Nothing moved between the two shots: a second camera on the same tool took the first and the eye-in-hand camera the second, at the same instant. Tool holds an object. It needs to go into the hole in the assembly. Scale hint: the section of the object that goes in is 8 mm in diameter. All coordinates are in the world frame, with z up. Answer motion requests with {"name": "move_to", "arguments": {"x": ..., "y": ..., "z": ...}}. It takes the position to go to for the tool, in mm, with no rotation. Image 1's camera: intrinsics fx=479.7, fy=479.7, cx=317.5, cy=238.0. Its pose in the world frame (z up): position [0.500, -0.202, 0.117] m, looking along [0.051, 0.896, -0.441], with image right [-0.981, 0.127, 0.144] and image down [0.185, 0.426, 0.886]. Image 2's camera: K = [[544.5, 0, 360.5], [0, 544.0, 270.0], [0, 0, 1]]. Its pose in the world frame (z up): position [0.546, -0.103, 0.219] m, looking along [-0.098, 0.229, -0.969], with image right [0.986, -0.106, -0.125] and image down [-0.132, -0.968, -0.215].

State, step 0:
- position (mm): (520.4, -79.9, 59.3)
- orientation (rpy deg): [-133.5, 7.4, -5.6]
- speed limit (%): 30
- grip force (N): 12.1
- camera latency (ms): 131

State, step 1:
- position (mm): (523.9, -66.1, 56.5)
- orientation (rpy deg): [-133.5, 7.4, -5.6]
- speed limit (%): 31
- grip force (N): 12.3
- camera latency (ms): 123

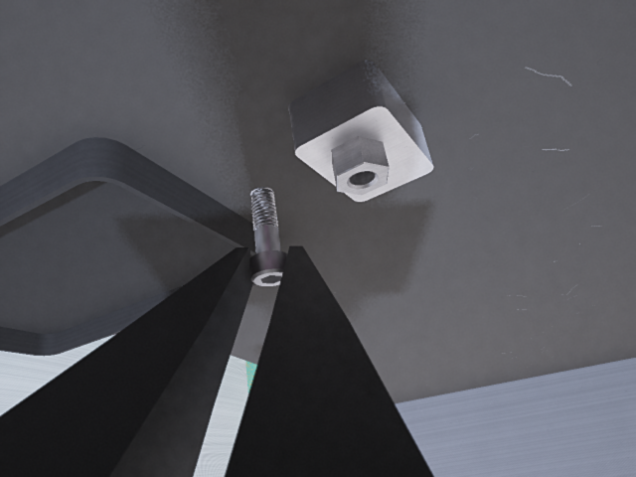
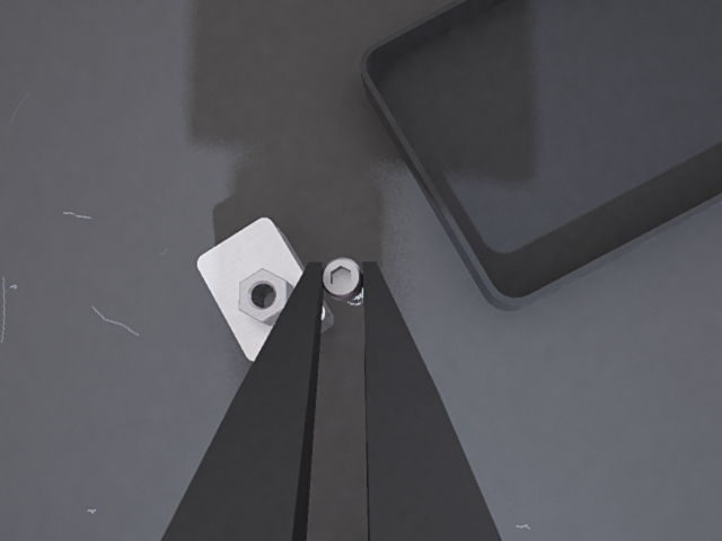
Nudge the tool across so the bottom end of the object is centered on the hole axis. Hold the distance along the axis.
{"name": "move_to", "arguments": {"x": 490.2, "y": -61.6, "z": 56.5}}
